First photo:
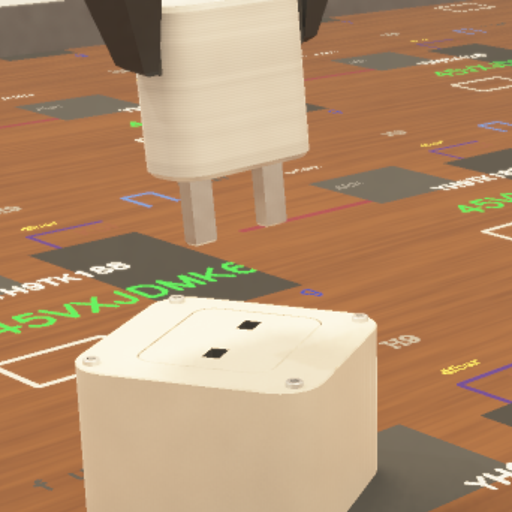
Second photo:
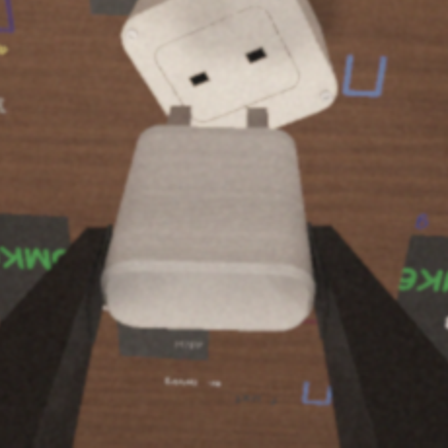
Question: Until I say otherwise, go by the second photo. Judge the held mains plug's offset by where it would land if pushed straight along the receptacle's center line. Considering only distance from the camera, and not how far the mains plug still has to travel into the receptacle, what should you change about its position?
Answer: Move it farther from the camera
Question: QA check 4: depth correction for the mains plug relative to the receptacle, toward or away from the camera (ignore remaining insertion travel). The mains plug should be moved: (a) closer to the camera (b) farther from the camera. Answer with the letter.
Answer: b
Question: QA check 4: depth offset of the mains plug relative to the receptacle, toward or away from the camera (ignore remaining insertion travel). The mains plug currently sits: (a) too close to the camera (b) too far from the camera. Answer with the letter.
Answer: a
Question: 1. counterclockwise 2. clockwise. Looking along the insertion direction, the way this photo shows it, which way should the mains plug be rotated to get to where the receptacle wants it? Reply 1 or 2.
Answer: 1
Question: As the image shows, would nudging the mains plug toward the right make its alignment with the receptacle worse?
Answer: No
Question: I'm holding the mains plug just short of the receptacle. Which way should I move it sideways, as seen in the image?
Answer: Right.
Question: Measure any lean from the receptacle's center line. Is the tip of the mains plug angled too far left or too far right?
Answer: Too far left
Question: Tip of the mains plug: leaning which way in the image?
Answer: Left
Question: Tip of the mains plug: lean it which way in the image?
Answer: Right
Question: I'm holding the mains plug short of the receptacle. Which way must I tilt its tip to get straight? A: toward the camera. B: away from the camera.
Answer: B
